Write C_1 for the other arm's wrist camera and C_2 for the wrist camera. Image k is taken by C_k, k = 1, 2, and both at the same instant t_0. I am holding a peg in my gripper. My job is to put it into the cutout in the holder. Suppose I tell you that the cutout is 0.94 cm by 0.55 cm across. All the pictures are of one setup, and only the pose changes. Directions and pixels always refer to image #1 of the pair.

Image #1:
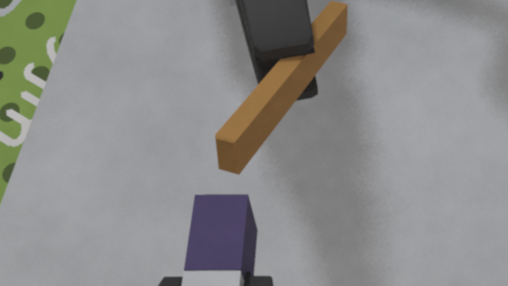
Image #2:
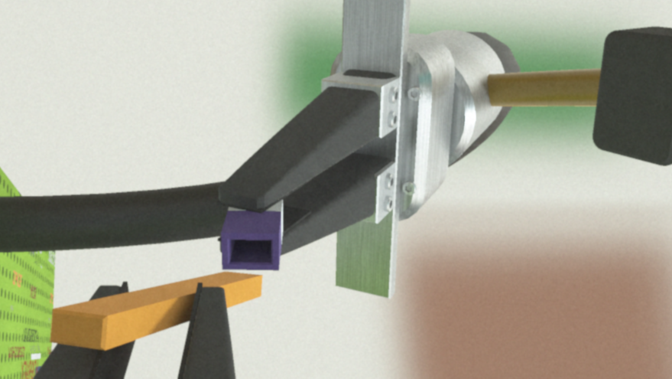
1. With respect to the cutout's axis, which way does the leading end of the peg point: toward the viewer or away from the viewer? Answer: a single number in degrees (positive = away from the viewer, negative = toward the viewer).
-13

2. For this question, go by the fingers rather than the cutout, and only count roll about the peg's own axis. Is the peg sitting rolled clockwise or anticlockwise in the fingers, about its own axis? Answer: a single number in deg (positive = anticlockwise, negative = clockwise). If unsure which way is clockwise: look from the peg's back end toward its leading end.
-3

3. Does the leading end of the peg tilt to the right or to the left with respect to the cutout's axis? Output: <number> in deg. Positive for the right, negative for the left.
-23

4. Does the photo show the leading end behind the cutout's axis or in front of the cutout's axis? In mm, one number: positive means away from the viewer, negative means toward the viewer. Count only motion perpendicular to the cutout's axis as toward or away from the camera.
0.7

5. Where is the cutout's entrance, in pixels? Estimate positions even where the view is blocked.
[227, 213]

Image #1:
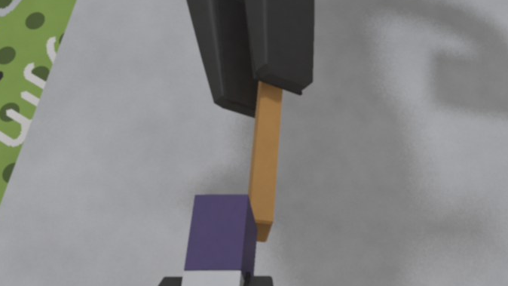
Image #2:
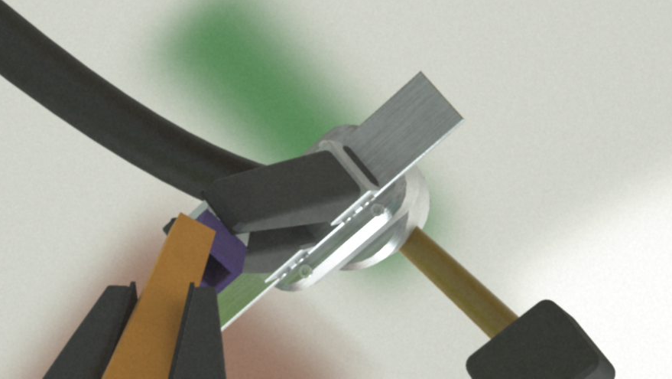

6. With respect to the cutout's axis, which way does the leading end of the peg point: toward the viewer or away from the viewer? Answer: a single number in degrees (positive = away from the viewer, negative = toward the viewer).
0

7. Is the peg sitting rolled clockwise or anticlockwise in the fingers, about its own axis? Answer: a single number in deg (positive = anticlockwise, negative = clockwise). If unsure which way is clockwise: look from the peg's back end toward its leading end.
-31

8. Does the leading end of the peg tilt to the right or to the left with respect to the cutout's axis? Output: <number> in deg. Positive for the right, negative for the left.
0

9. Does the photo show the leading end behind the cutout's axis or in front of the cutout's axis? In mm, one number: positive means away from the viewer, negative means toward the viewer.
6.7

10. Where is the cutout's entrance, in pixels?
[227, 213]

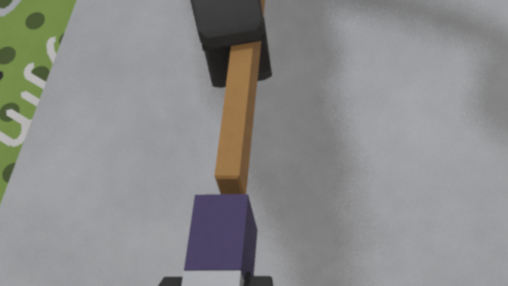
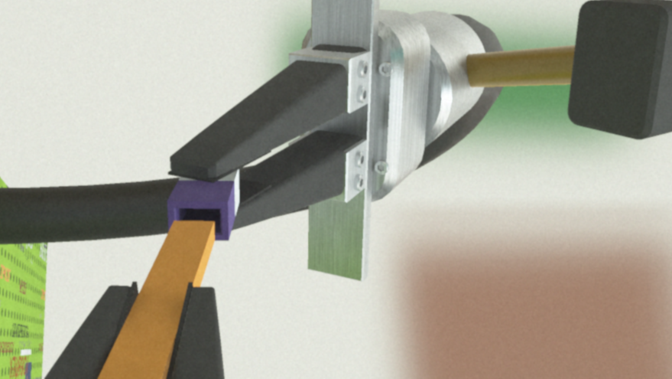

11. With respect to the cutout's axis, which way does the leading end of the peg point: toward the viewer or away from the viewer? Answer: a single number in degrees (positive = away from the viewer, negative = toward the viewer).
0

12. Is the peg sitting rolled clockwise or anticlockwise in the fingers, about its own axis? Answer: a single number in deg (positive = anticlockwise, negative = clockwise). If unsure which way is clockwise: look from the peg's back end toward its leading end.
0

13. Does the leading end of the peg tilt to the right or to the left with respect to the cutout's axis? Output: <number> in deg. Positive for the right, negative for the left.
0

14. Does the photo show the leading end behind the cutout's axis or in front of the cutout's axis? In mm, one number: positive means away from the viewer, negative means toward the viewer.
0.0

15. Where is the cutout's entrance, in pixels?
[227, 213]

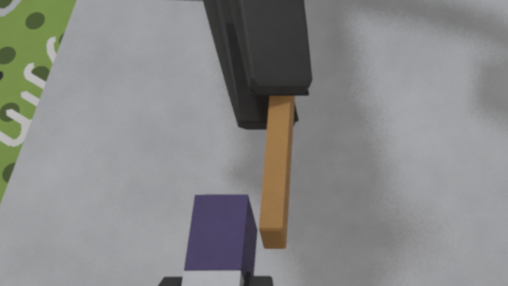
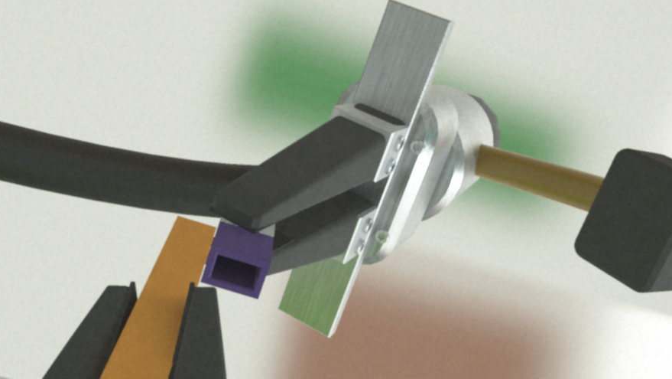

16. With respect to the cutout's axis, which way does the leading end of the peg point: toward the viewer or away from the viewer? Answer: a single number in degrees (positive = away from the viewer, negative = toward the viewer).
0

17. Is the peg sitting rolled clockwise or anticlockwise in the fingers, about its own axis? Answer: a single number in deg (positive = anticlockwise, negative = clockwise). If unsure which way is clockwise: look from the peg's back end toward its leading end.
-17

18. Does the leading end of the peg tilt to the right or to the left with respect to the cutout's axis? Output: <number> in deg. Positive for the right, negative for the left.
0

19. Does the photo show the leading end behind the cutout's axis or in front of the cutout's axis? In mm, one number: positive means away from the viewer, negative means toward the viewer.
9.4

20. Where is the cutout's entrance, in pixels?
[227, 213]
